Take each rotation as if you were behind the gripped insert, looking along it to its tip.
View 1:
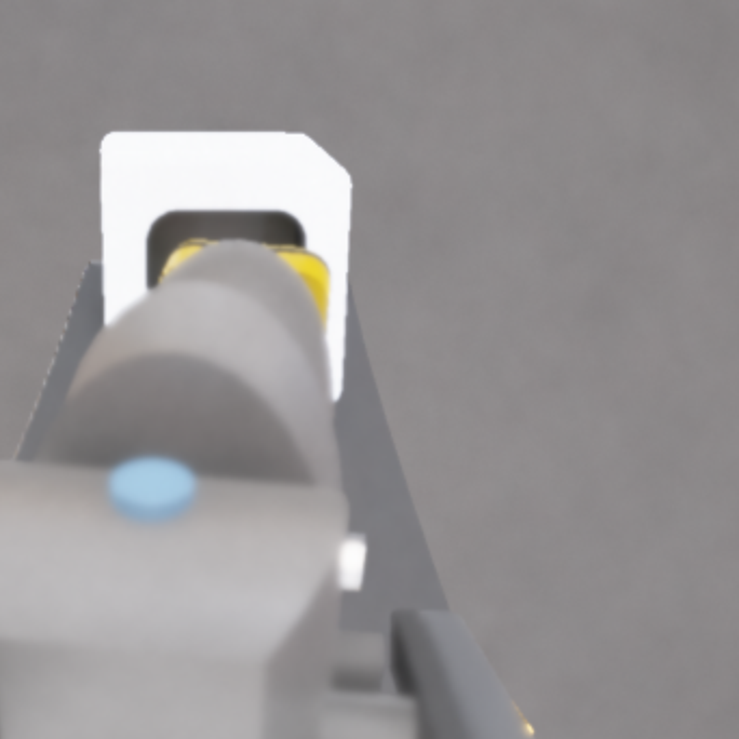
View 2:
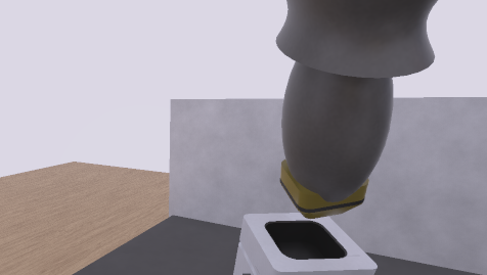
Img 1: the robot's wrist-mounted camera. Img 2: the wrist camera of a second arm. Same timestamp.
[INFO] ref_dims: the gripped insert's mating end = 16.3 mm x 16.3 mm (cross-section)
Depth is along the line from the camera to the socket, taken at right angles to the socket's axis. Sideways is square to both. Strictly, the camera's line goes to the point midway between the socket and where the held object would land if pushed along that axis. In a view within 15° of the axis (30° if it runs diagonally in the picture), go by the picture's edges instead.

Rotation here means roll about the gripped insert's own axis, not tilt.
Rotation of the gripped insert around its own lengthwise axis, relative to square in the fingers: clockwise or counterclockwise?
Clockwise

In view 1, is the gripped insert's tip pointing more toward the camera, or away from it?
Away
